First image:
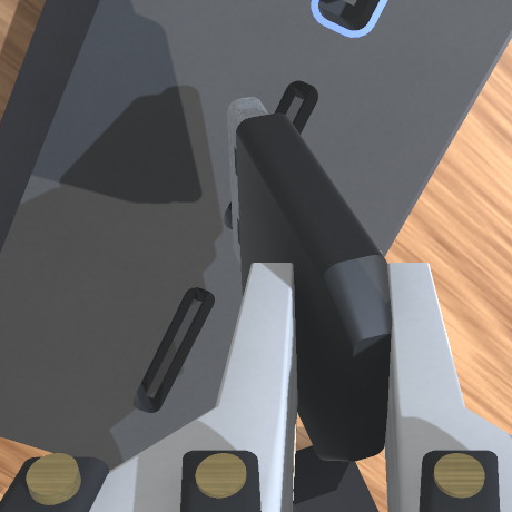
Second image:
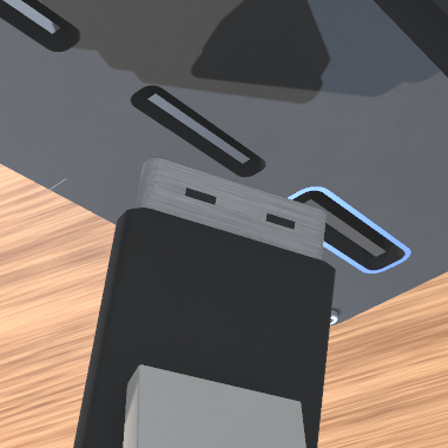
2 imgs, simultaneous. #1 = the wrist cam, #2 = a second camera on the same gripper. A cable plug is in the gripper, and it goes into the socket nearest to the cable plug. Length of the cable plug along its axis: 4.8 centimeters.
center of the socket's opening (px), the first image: (269,159)
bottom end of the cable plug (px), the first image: (246,180)
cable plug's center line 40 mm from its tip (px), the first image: (343,353)
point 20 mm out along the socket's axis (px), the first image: (272,212)
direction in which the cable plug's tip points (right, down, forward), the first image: [-0.37, -0.56, 0.74]
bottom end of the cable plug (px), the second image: (237,189)
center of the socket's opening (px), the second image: (202,134)
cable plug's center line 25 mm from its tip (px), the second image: (213,351)
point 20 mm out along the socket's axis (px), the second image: (219,240)
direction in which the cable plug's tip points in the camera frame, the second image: [0.13, -0.93, 0.36]
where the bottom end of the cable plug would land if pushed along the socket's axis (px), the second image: (225,121)
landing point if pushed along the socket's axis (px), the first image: (246,147)

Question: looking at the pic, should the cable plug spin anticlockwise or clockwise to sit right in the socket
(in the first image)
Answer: clockwise

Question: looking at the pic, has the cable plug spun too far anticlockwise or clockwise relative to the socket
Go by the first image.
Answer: anticlockwise

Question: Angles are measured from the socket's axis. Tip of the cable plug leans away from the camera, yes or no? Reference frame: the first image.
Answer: No

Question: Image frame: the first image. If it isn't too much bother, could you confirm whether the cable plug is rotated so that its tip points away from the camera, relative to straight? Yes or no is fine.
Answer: No

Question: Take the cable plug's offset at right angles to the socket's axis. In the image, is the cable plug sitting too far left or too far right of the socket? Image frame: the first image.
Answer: Left

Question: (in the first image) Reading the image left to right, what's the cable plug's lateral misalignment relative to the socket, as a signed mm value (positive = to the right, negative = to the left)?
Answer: -3.8 mm

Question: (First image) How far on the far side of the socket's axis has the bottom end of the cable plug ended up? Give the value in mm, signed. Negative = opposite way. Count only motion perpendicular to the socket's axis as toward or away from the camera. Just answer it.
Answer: -2.3

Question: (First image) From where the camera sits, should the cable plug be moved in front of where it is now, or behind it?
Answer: behind

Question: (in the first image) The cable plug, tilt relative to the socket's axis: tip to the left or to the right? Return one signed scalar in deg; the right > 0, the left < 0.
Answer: -17

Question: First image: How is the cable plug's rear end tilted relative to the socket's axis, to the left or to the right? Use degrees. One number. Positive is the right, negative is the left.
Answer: 17

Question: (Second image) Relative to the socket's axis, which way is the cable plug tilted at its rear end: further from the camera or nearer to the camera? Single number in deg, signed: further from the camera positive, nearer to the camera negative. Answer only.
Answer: 10

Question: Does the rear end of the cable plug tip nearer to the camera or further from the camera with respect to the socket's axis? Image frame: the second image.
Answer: further
